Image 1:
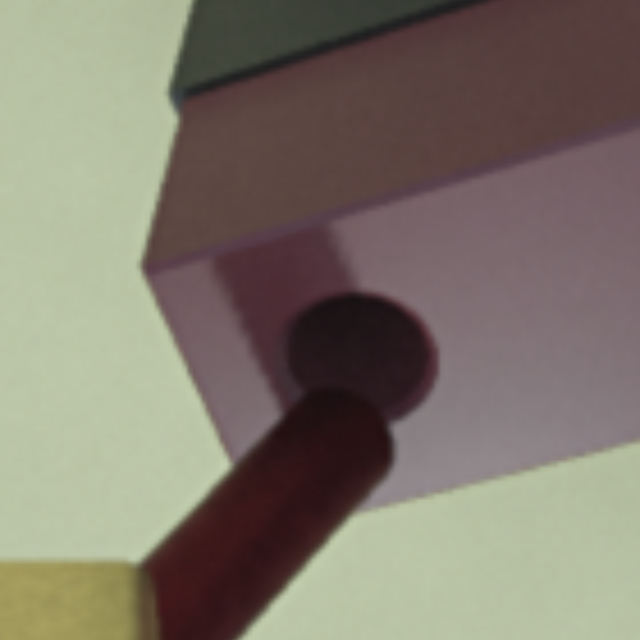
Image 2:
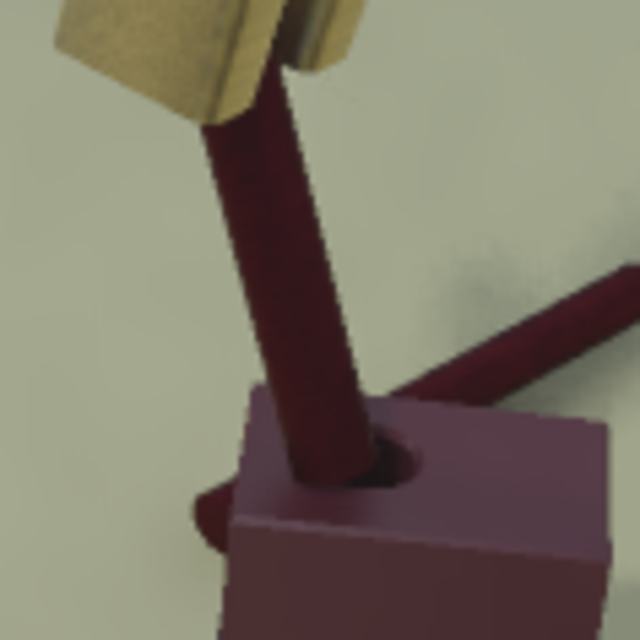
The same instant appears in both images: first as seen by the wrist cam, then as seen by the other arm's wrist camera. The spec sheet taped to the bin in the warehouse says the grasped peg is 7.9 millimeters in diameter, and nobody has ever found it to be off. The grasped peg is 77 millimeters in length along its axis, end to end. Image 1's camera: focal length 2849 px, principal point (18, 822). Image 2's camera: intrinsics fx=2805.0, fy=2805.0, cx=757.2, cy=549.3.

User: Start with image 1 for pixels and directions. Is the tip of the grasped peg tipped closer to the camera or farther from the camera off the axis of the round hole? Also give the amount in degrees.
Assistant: Farther, 1°

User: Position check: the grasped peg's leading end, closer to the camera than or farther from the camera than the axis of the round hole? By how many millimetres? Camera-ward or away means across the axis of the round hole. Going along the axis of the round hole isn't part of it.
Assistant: Farther, 5.2 mm

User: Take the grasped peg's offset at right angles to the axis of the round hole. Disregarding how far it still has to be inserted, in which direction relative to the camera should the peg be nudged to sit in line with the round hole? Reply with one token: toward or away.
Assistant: toward

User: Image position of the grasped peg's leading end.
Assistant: (341, 439)

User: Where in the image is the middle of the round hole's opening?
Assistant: (356, 360)

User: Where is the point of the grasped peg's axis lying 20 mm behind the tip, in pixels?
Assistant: (199, 591)

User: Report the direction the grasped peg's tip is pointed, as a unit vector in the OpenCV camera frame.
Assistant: [0.52, -0.56, 0.65]

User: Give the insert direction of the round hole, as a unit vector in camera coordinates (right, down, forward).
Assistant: [0.17, -0.67, 0.72]

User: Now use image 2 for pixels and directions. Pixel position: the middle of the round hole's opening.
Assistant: (365, 455)

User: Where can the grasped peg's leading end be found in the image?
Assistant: (335, 466)

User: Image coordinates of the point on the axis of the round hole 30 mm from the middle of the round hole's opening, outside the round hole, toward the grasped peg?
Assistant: (397, 166)

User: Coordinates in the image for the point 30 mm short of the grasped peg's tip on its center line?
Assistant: (253, 149)

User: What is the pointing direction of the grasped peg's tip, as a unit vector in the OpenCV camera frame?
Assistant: [0.17, 0.89, 0.43]

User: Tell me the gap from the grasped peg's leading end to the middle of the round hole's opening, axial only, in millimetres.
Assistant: 1.5 mm

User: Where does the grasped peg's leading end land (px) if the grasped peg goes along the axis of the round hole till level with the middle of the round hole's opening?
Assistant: (334, 480)

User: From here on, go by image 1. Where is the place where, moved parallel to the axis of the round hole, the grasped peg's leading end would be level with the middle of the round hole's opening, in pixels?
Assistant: (343, 425)

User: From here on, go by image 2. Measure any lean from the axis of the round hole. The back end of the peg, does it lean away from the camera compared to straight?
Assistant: Yes

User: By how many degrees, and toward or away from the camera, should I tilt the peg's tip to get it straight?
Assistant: 11 degrees, away from the camera.
